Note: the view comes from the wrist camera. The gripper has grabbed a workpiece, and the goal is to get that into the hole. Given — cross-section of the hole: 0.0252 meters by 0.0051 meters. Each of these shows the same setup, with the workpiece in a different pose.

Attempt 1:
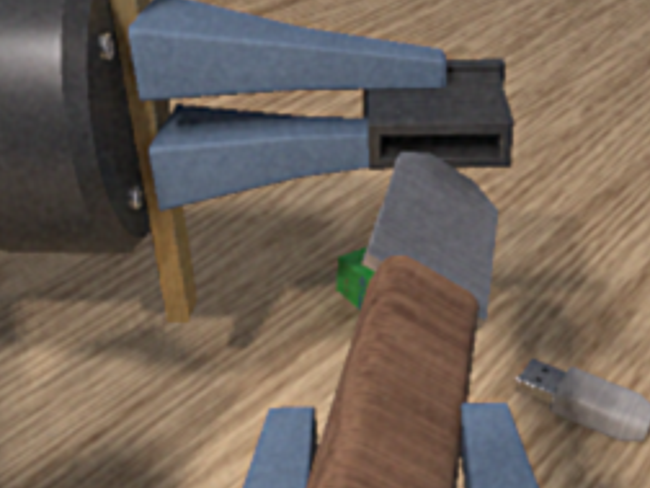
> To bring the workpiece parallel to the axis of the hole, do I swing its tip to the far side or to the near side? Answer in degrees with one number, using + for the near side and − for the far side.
+2

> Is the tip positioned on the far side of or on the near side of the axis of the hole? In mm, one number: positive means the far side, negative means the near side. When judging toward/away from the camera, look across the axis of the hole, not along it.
+1.5

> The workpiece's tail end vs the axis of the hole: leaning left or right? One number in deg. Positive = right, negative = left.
-8

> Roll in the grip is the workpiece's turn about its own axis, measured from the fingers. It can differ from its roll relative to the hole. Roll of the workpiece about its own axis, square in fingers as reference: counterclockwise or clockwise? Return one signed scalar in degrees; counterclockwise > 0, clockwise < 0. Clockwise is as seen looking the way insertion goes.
-30

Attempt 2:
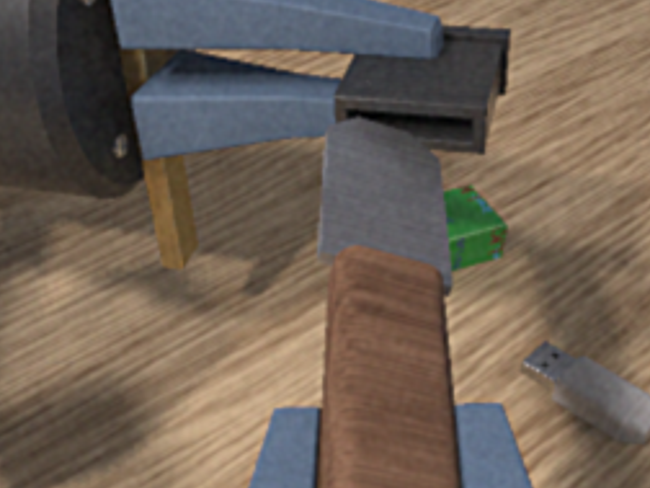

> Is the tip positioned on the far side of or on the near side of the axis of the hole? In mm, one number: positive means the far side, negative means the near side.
+1.8

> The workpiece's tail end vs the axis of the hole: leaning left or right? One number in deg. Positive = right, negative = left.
+11

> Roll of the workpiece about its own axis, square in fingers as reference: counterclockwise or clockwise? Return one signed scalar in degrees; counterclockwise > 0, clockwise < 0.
-19

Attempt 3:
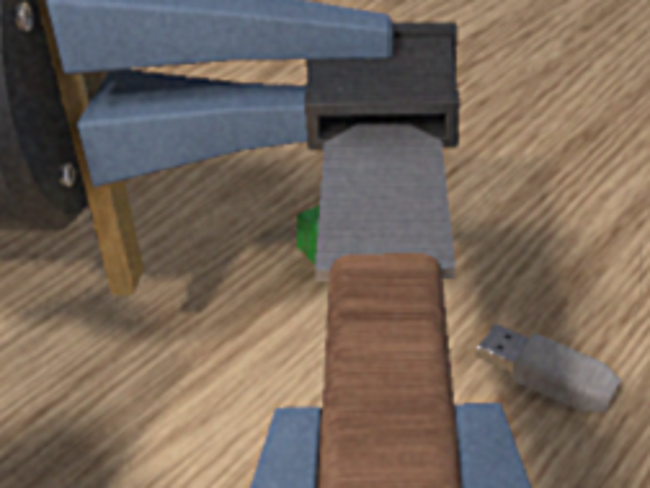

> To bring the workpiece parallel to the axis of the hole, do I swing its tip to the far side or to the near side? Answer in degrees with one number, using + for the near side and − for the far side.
0

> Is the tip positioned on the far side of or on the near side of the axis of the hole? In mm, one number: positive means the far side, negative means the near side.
0.0

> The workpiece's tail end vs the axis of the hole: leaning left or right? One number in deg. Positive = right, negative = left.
0

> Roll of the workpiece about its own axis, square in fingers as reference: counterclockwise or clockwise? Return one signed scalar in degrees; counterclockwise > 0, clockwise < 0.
0

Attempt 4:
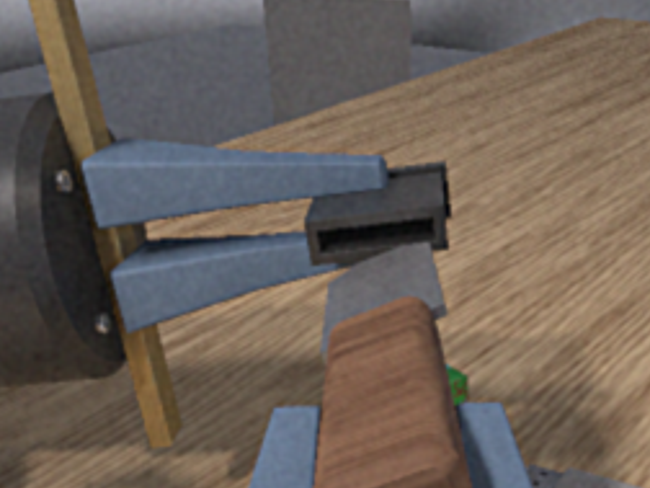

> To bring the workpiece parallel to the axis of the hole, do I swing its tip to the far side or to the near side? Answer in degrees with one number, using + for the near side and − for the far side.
+3

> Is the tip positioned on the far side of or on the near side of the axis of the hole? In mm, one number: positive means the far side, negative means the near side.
+3.6

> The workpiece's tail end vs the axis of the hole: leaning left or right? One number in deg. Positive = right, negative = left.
+2

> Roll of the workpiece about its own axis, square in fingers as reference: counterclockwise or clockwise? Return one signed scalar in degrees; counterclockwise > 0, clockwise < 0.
+21

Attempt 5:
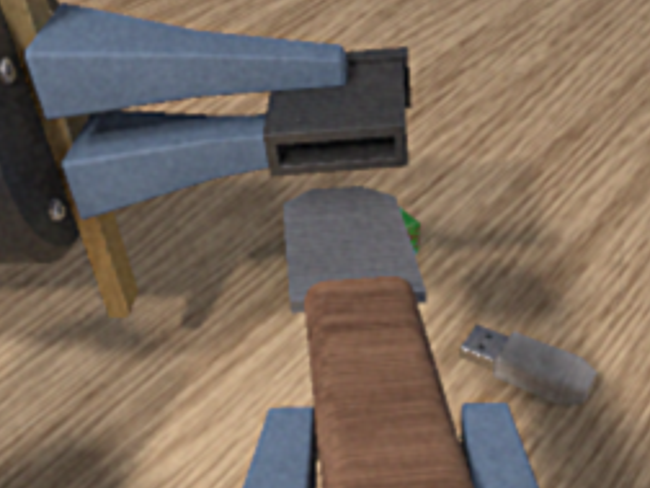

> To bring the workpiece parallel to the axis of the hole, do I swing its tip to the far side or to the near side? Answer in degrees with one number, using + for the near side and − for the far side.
+10

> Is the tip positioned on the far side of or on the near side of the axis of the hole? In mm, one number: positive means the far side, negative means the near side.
+2.0

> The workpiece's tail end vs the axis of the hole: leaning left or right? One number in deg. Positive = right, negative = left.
+5

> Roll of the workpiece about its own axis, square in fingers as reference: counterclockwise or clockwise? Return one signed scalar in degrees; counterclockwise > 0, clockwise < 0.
0

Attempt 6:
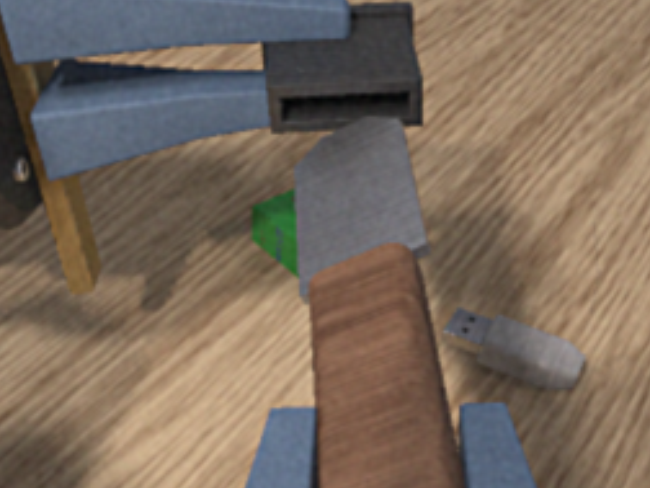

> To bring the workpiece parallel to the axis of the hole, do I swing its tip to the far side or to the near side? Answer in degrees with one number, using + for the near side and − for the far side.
0

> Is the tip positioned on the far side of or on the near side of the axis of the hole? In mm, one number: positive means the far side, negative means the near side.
+3.7

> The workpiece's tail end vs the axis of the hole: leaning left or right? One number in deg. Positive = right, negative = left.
0

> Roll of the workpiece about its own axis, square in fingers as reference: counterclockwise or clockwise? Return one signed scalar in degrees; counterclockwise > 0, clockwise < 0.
+23

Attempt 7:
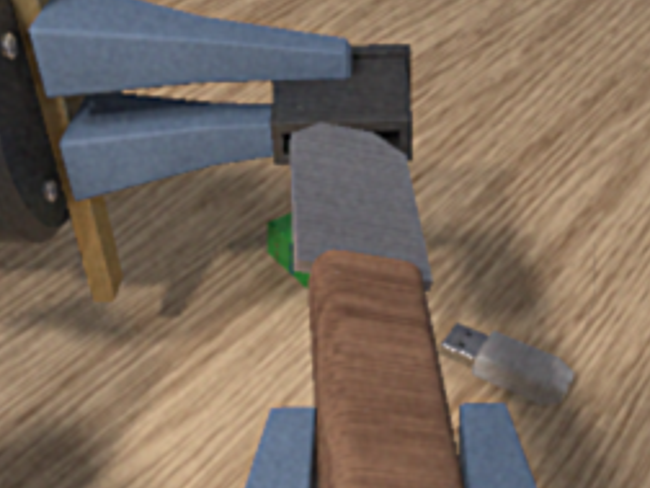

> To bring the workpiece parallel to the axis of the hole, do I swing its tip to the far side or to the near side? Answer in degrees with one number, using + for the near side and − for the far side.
0

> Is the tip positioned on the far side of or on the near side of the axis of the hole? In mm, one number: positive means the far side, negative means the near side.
-10.2

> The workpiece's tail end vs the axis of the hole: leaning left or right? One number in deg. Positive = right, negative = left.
+3

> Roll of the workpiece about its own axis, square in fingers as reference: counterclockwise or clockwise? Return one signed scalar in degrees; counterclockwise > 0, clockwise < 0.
-15

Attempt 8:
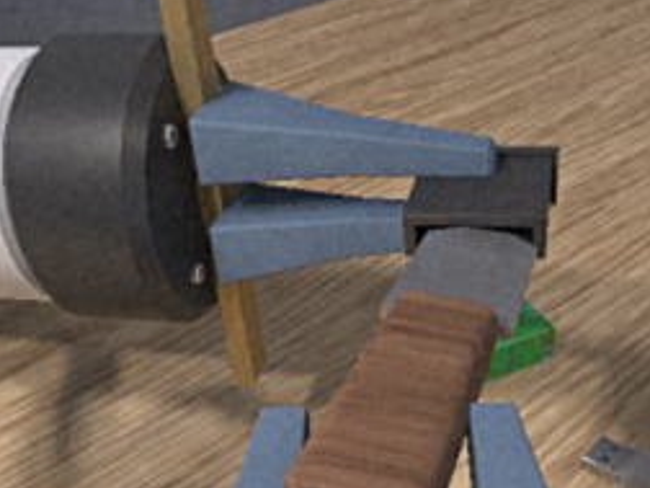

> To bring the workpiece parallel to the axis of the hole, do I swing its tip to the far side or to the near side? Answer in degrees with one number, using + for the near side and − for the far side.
+8

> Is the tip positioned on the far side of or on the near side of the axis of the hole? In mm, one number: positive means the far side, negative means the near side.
-1.9

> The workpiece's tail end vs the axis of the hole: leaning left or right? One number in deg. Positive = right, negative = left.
-5

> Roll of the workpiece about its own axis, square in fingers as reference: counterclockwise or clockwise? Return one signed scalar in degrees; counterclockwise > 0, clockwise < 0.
-6
